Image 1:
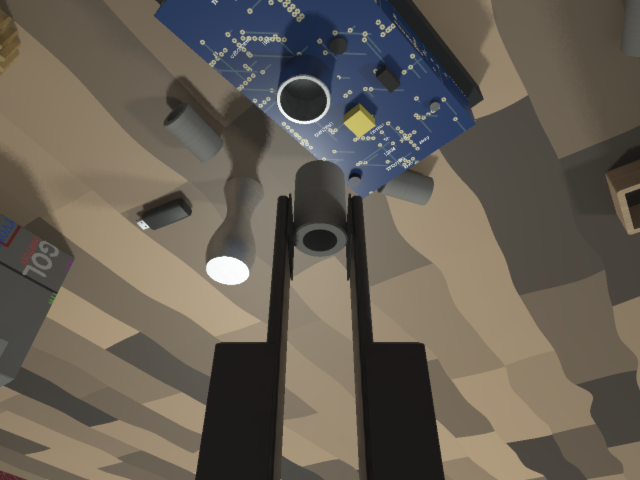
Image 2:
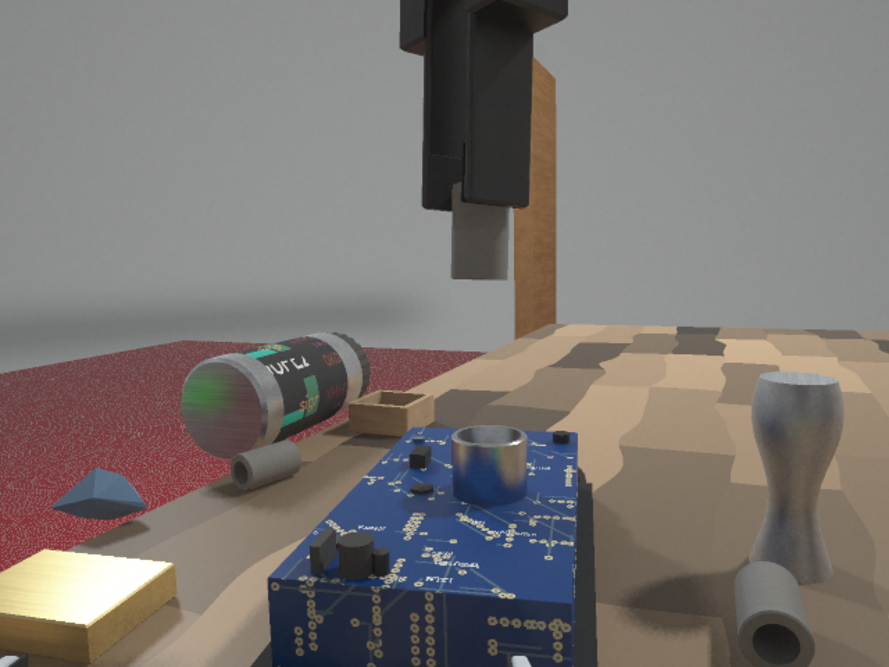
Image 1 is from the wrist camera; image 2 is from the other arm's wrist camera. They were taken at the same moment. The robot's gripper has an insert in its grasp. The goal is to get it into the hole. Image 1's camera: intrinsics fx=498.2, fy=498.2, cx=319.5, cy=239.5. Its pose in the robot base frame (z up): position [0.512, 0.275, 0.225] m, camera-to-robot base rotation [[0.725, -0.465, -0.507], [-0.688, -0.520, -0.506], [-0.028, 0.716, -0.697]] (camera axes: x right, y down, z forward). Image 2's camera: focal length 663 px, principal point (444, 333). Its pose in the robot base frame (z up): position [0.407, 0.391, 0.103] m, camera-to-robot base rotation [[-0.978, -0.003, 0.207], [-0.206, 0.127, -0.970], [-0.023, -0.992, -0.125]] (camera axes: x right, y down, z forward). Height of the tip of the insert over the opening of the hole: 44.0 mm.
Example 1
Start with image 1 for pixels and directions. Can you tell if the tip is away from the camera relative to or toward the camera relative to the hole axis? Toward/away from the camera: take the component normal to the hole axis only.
away
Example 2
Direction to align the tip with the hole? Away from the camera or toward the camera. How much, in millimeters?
3 mm toward
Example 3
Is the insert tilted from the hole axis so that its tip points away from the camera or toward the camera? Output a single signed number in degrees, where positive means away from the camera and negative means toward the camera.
-4
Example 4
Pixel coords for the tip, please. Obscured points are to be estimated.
(319, 179)
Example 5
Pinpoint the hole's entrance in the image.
(303, 100)
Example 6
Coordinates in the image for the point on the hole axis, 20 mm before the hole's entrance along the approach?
(300, 129)
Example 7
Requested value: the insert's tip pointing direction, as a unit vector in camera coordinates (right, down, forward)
[0.00, -0.76, 0.65]
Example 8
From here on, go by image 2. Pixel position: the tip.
(479, 279)
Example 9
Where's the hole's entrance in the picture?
(488, 434)
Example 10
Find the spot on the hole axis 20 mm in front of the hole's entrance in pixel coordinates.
(487, 365)
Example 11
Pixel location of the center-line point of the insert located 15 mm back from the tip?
(480, 227)
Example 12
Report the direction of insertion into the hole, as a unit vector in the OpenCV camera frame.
[0.02, 0.99, 0.13]
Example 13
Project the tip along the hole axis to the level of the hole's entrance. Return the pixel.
(481, 427)
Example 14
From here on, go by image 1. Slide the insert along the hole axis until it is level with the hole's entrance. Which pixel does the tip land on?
(323, 108)
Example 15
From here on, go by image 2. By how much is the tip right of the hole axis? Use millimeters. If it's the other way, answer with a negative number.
-2
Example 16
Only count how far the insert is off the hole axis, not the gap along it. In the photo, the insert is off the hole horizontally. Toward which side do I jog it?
The right side
